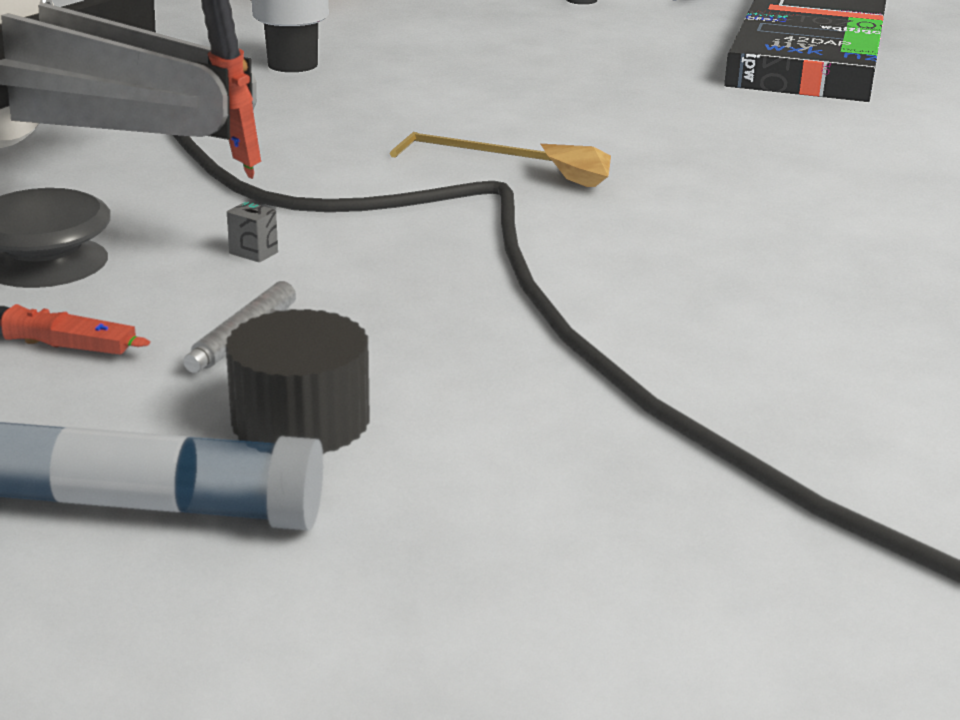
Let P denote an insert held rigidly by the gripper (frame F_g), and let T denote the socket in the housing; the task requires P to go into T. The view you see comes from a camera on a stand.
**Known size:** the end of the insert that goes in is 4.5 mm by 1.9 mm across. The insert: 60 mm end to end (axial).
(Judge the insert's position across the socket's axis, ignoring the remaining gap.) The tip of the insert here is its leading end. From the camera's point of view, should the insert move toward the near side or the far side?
Toward the far side.
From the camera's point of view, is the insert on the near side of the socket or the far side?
The near side.
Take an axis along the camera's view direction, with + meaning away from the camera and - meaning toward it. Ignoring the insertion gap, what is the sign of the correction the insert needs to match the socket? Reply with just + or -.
+
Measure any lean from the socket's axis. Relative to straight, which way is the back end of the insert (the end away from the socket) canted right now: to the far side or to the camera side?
Camera side
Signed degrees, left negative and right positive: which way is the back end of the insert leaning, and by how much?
-7°
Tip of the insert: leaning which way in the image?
Right
